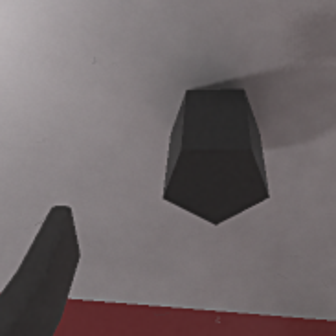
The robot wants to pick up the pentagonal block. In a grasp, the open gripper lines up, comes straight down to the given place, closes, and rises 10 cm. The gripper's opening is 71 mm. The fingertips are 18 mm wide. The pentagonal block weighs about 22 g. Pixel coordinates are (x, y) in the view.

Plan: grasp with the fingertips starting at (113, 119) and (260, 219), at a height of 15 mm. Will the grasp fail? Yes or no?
No
